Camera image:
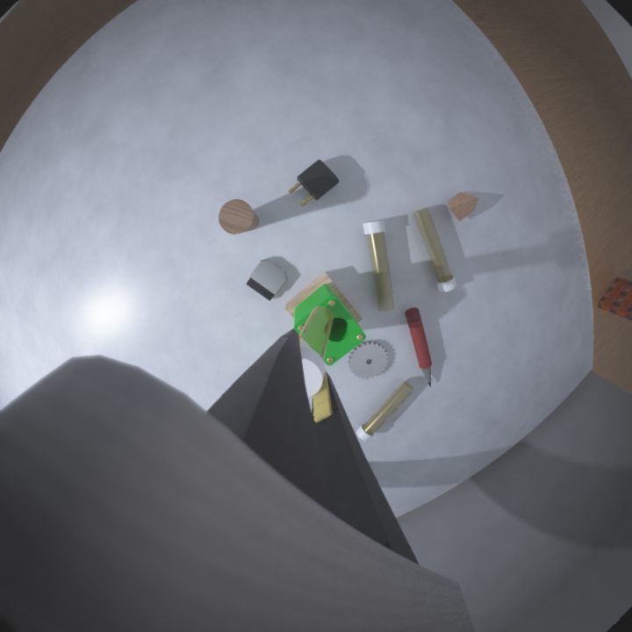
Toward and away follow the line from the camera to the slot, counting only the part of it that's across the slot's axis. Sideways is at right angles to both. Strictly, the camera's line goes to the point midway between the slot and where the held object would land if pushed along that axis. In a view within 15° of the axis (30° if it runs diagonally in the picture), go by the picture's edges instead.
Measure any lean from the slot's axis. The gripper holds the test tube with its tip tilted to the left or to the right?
The tip is tilted to the right.
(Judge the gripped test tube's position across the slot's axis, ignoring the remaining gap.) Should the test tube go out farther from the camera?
Yes
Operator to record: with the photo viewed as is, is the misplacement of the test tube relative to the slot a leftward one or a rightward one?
Leftward
